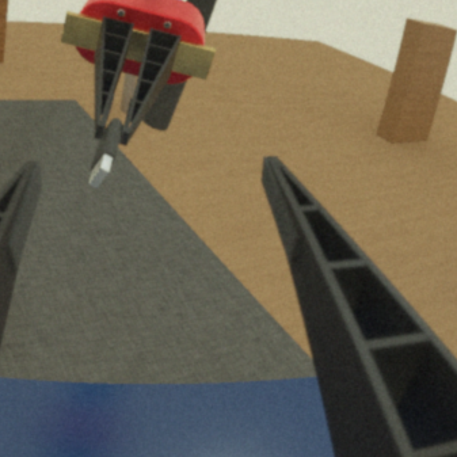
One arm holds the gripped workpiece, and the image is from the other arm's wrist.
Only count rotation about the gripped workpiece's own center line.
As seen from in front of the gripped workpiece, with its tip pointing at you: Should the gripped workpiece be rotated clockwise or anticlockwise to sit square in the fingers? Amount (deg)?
18° anticlockwise
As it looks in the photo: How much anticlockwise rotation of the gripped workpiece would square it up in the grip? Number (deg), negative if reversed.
18
